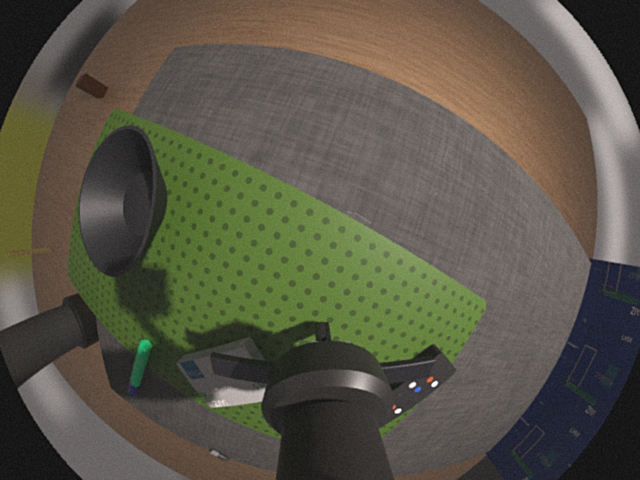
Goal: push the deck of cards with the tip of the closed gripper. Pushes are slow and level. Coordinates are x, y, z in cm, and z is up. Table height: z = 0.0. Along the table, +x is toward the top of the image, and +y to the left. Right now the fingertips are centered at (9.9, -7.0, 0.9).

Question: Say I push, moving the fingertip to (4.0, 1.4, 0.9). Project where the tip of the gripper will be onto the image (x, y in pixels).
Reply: (233, 374)

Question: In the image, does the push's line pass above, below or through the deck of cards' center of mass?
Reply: Through it

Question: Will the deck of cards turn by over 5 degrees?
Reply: No
